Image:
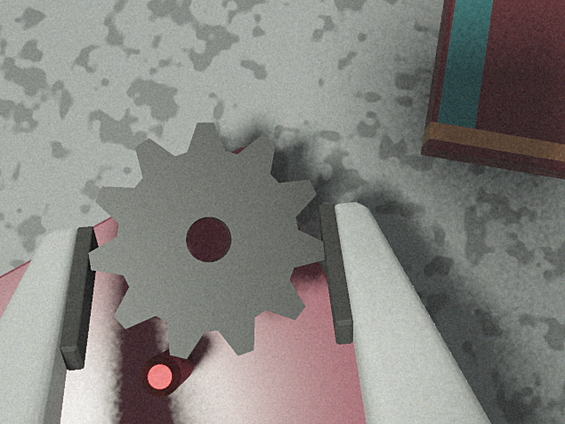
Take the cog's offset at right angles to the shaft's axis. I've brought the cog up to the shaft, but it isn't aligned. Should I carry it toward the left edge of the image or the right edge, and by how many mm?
The left edge, 7.4 mm
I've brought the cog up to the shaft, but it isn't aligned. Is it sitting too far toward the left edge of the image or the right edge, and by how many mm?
The right edge, 7.4 mm
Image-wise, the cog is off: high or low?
High
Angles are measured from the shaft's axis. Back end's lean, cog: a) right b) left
a
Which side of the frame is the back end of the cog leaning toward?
Right
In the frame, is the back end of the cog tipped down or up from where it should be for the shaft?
down
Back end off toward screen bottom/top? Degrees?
Toward screen bottom, 2.5°
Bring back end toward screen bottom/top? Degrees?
Toward screen top, 2.5°
